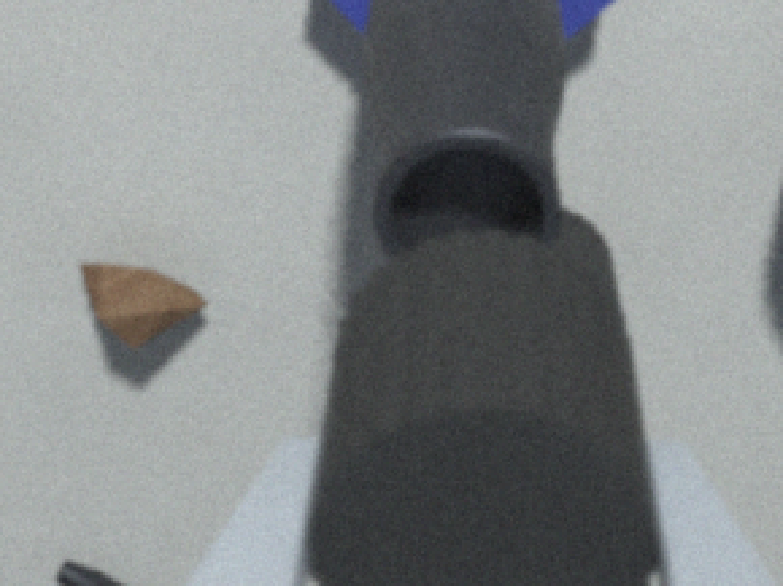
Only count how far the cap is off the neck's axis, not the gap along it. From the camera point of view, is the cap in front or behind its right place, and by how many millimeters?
In front, 5 mm
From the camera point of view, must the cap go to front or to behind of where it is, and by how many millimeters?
To behind, 5 mm
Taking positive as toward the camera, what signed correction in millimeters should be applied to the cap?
-5 mm
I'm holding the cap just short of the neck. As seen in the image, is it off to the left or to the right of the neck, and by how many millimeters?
To the right, 1 mm
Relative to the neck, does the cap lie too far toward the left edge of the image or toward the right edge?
It lies too far toward the right edge.
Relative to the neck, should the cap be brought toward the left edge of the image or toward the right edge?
It should be brought toward the left edge.
